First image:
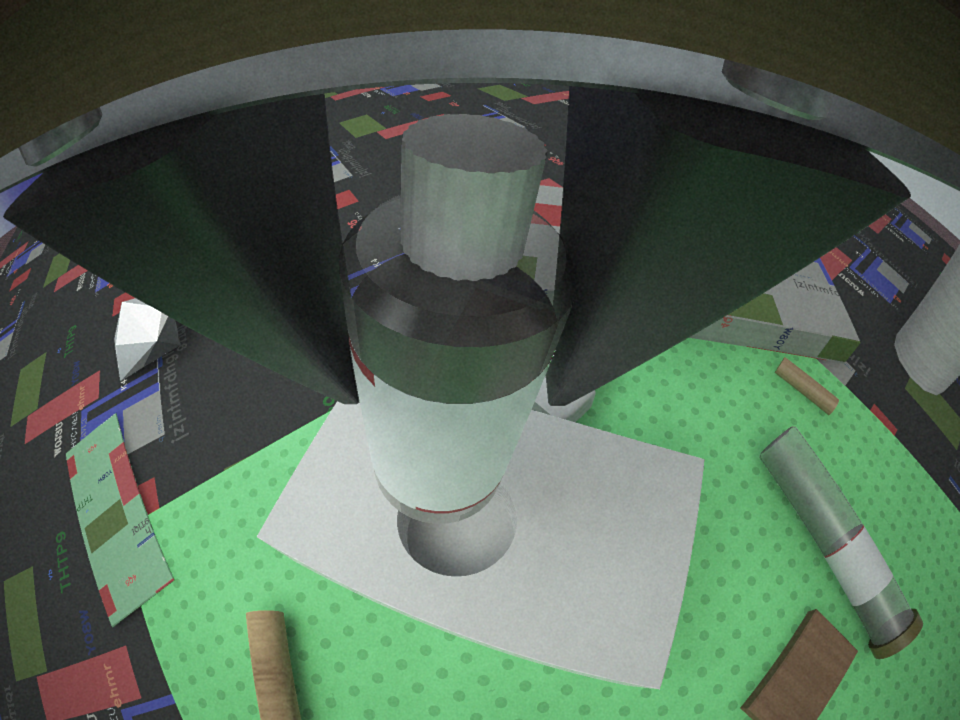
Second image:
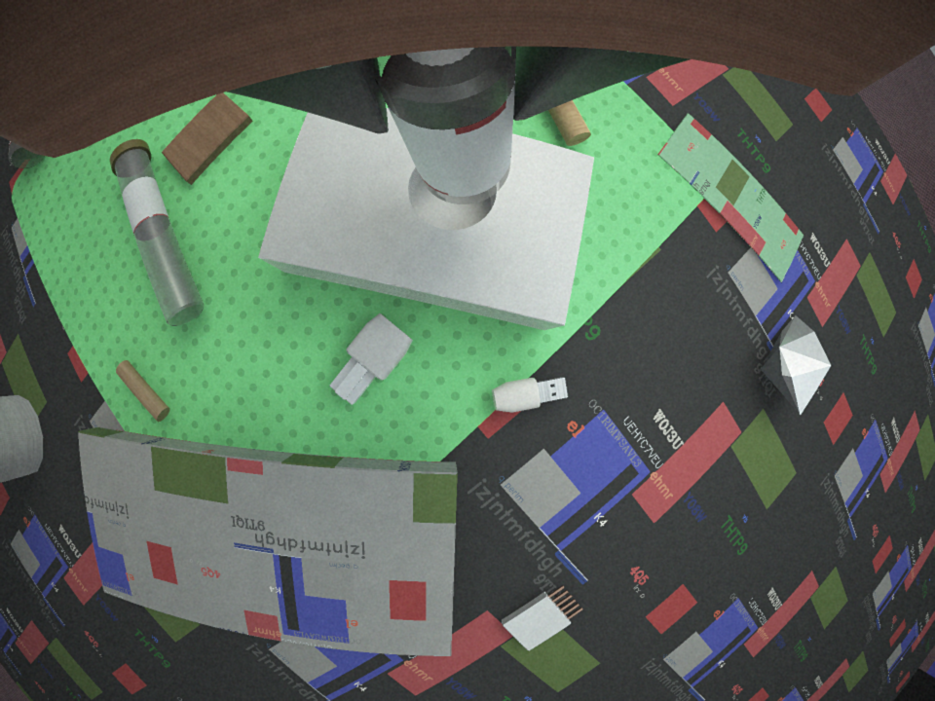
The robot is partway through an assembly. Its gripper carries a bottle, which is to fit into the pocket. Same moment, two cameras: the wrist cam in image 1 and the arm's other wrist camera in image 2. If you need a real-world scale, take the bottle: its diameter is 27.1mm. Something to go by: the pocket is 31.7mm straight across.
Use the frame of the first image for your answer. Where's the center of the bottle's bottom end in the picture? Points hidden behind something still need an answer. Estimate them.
[437, 466]

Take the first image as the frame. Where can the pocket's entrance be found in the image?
[456, 518]

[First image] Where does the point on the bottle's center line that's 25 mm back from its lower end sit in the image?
[444, 404]

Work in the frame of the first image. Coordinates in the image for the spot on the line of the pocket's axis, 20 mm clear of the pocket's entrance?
[450, 490]

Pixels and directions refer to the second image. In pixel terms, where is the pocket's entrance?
[452, 188]

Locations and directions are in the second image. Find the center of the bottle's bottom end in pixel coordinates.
[464, 165]

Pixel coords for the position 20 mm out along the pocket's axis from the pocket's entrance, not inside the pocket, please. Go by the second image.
[454, 164]

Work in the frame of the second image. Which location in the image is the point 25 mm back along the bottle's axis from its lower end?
[457, 124]

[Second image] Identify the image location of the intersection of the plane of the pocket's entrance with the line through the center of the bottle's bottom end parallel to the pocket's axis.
[460, 195]

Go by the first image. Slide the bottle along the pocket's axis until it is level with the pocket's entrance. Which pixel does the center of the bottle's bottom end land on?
[447, 506]

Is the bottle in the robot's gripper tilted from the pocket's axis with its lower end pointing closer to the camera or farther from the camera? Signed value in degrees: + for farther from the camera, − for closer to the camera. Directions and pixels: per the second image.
2

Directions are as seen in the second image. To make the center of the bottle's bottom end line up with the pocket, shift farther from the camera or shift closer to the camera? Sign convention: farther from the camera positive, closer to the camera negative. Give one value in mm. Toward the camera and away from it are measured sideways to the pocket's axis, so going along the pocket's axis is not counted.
2.6
